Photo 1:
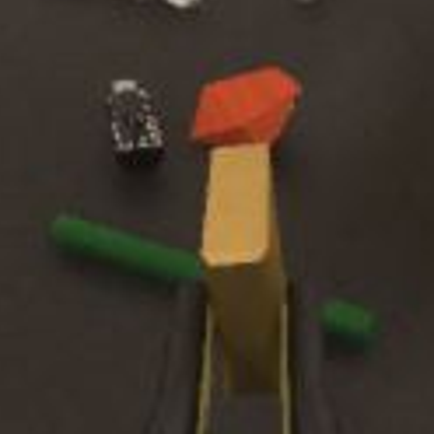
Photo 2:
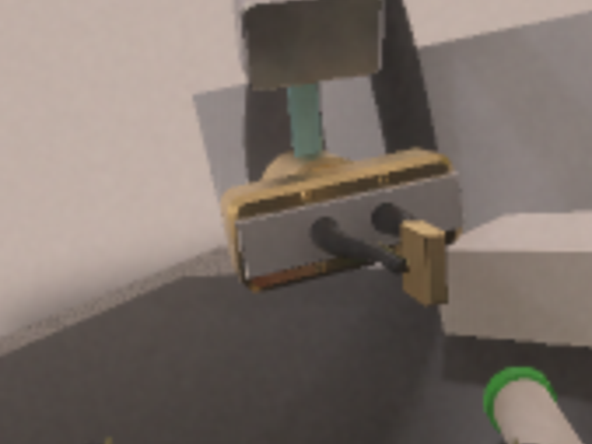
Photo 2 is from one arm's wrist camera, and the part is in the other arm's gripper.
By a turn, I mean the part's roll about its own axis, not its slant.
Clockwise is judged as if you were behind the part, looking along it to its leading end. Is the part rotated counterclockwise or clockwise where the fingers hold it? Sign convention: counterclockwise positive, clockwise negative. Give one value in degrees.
7
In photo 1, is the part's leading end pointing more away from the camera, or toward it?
away
